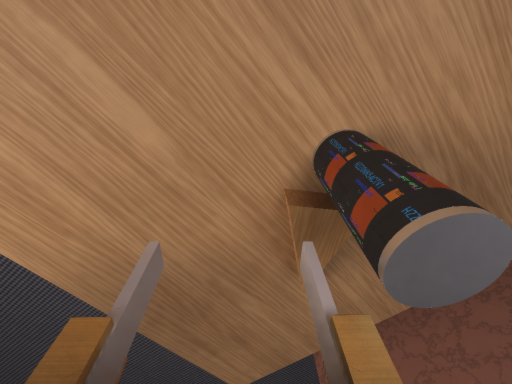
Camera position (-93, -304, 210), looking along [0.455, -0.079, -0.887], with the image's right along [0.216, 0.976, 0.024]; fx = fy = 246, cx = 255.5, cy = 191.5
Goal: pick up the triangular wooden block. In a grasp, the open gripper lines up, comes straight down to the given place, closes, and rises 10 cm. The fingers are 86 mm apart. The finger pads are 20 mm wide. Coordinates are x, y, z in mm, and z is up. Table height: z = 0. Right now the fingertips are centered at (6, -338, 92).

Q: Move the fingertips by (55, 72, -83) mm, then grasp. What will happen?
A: It's held firmly, and lifts cleanly.

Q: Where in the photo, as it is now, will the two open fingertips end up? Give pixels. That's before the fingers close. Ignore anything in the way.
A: (278, 225) and (363, 225)

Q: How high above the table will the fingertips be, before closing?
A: 9 mm
